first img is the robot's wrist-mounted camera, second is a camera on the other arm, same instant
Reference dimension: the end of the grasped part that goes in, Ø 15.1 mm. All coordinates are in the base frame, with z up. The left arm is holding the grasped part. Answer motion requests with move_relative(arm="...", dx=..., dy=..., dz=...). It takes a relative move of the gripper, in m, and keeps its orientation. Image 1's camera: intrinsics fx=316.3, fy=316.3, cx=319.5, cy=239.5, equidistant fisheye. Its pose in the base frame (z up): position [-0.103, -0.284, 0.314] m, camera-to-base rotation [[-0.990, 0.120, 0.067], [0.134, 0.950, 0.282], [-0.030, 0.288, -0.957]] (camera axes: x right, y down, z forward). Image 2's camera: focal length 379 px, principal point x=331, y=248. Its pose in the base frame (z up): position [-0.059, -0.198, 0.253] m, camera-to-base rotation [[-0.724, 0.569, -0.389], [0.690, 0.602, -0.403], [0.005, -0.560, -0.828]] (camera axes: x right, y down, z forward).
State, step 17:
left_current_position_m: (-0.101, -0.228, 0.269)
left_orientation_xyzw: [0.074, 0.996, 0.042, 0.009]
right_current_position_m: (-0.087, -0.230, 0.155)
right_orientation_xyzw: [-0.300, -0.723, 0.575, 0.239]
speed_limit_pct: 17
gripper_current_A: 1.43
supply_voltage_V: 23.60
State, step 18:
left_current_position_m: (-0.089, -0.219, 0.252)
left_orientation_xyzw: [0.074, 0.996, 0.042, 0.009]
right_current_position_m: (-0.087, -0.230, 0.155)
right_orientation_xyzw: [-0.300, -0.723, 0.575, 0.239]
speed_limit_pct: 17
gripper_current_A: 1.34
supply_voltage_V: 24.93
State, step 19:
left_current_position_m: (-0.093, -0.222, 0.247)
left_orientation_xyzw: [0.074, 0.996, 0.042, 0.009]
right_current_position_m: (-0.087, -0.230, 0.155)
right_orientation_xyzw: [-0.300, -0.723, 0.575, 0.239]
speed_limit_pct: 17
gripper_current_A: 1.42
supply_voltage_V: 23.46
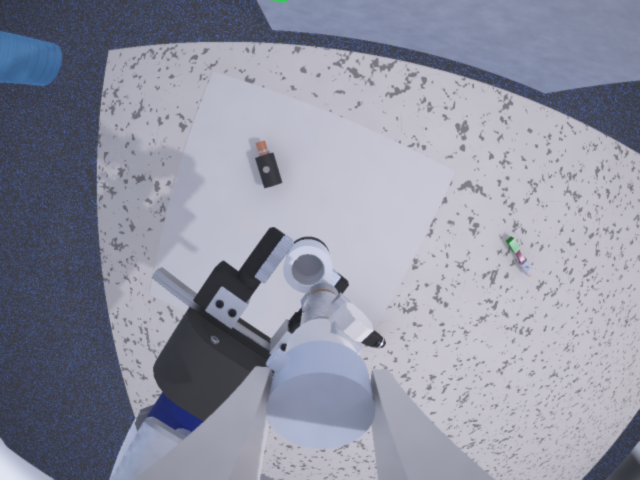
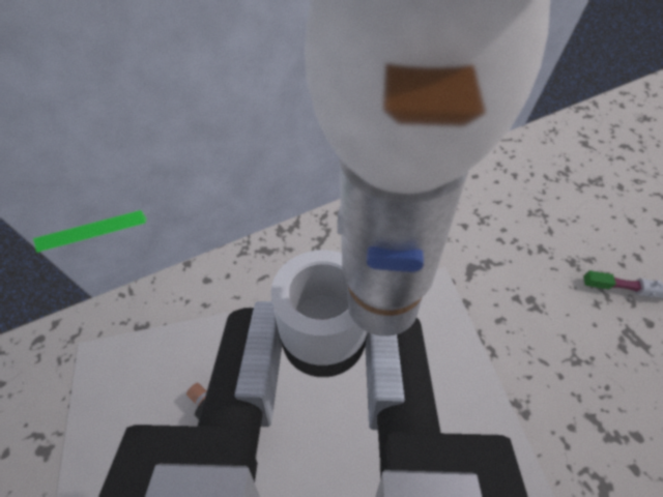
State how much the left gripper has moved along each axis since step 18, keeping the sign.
(-0.004, -0.003, -0.005)
